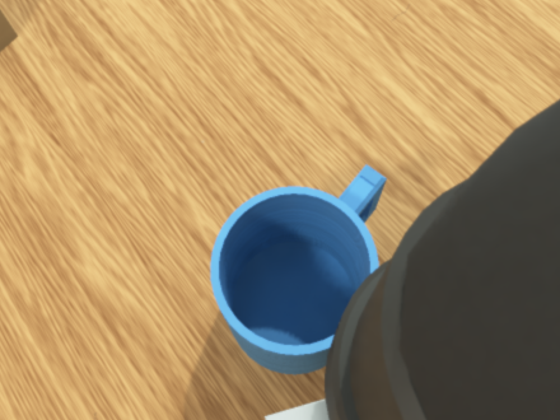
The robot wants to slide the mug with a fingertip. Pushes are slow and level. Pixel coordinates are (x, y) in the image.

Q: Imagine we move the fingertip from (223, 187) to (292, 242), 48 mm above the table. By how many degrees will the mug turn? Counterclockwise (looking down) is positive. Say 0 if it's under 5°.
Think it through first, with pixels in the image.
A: In the image, it goes mostly right.
The center of mass is at (301, 278). Projected to the push's height, it's at (302, 270).
The push's line passes above the center of mass.
Pushing right, above the center of mass, turns it clockwise.
Answer: -17
